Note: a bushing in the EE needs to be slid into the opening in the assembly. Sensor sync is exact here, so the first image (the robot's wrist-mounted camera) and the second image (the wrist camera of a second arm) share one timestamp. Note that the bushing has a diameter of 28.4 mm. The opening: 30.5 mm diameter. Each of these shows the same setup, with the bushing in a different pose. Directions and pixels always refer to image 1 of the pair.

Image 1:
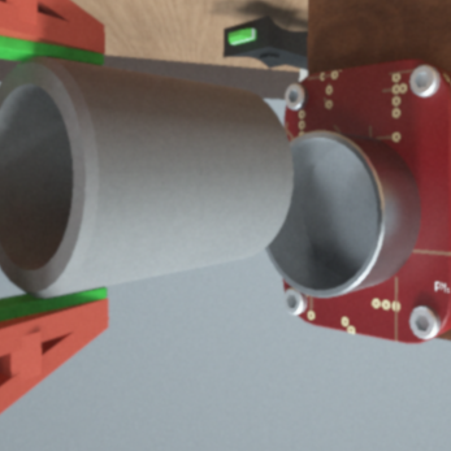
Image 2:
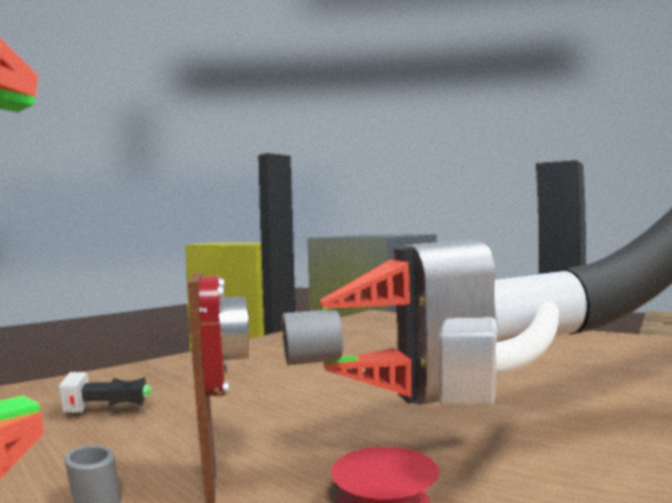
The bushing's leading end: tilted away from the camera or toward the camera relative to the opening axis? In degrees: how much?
Away, 1°
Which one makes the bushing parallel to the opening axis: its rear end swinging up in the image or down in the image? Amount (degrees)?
Up, 2°
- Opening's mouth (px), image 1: (315, 213)
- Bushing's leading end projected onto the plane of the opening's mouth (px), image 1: (314, 175)

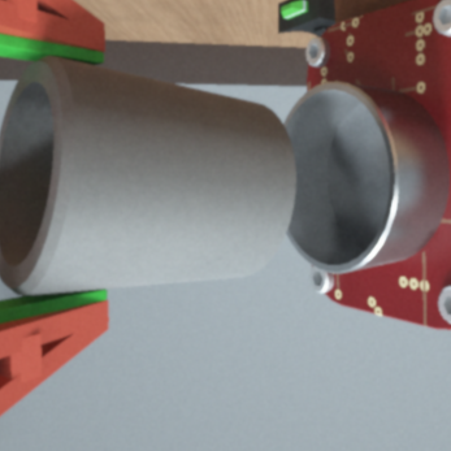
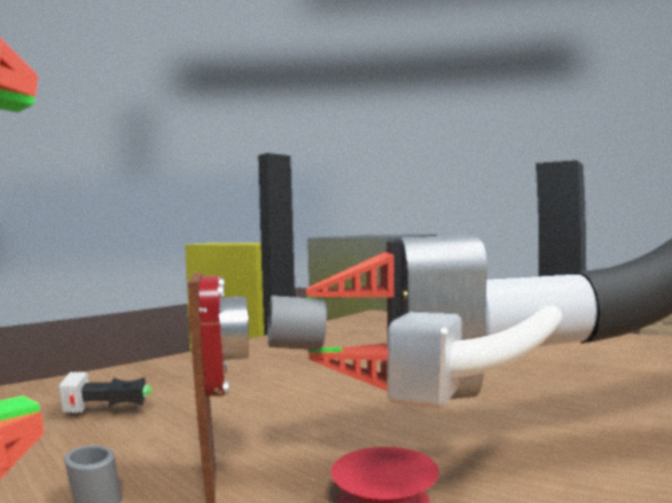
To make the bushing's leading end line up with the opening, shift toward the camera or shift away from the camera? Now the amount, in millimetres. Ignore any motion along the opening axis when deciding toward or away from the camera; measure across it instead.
Toward, 6 mm
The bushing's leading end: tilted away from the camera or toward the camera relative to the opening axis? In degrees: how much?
Away, 3°
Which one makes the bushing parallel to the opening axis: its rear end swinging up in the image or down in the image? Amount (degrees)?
Down, 6°
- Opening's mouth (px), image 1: (326, 177)
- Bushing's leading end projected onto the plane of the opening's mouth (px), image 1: (305, 185)

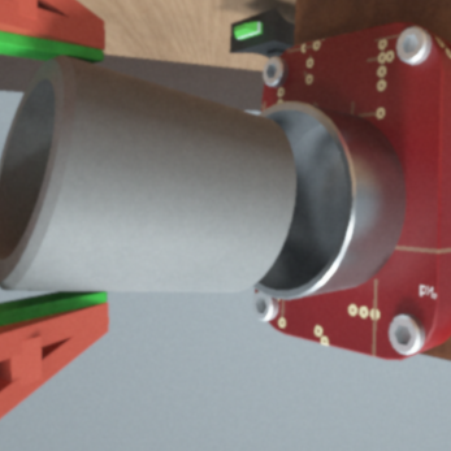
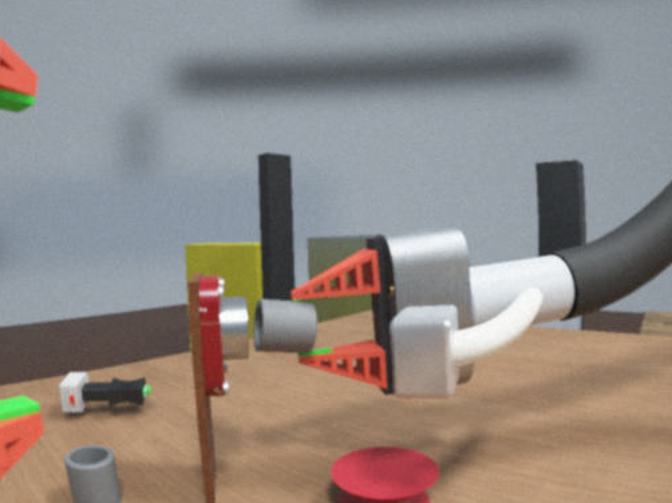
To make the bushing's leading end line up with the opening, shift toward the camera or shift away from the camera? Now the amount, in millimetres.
Toward, 2 mm
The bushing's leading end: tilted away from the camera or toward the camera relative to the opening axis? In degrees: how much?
Toward, 6°
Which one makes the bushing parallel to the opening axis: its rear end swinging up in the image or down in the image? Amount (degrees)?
Down, 7°
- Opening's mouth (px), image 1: (279, 198)
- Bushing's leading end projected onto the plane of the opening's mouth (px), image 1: (271, 202)

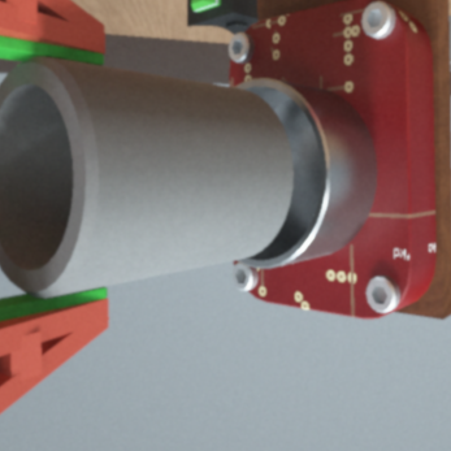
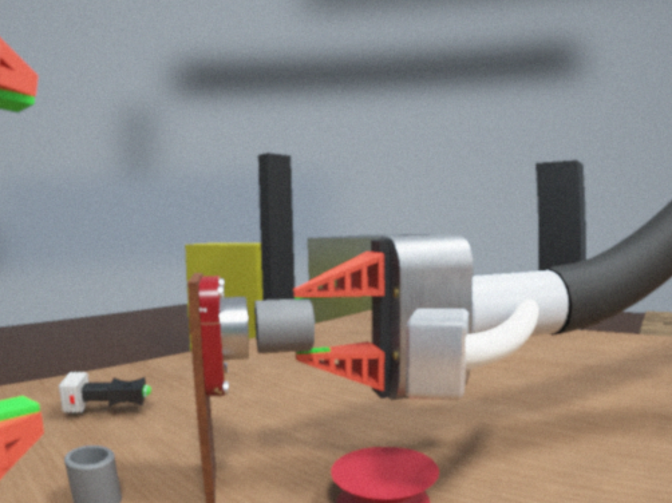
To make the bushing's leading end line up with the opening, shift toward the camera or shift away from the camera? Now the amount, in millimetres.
0 mm
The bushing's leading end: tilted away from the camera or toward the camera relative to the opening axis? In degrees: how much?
0°
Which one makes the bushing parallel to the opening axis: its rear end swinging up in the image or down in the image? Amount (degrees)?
0°
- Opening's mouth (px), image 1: (255, 173)
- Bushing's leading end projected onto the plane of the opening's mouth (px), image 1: (255, 173)

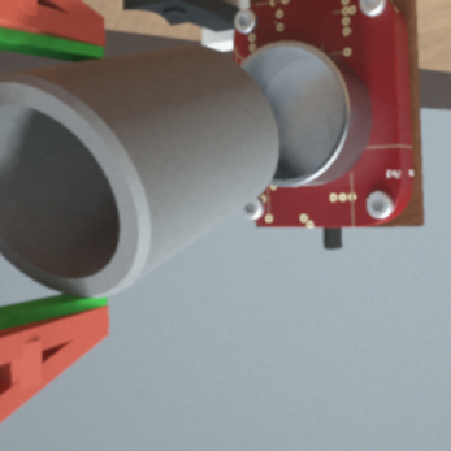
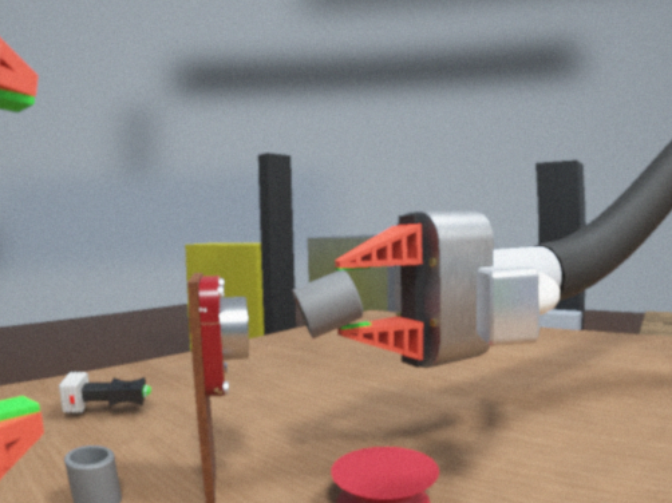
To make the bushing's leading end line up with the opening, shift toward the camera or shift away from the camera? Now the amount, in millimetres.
Away, 5 mm
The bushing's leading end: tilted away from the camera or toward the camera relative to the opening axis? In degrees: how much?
Away, 4°
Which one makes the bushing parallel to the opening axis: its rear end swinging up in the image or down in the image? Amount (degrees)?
Up, 19°
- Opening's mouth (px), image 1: (282, 113)
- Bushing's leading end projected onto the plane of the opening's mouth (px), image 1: (296, 141)

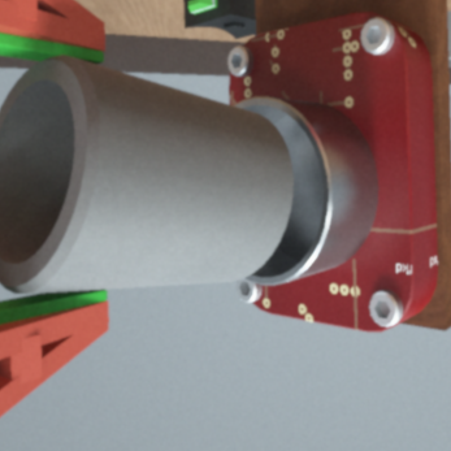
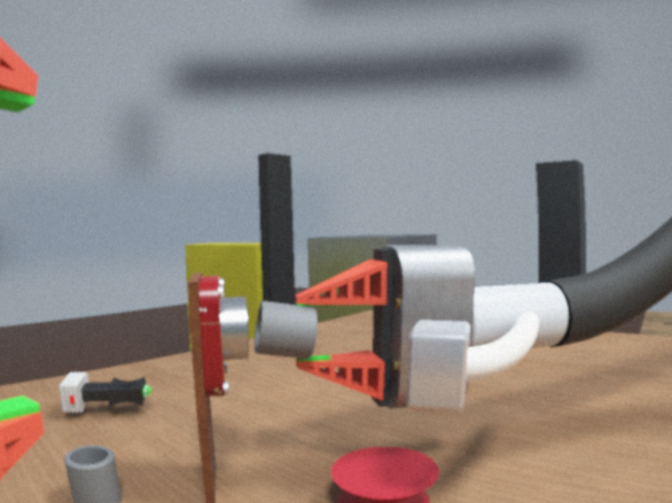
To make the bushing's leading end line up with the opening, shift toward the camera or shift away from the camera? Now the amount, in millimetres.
0 mm
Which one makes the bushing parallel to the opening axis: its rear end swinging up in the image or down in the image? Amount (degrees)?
Down, 10°
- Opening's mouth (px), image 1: (257, 191)
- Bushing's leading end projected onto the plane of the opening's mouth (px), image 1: (259, 191)
